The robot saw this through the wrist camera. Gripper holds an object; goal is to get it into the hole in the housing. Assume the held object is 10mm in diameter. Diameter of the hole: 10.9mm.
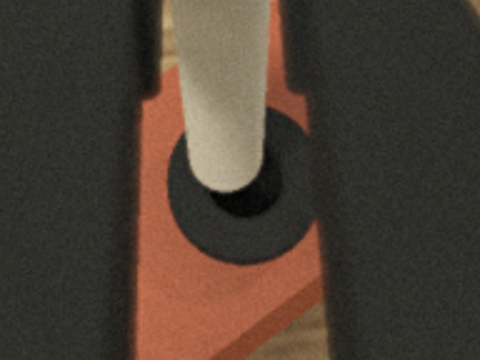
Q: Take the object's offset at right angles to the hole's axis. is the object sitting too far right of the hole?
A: no
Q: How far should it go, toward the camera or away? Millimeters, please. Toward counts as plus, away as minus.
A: +0.7 mm
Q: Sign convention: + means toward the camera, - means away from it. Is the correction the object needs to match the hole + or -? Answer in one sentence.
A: The correction is +.
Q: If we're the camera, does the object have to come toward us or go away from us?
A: toward us
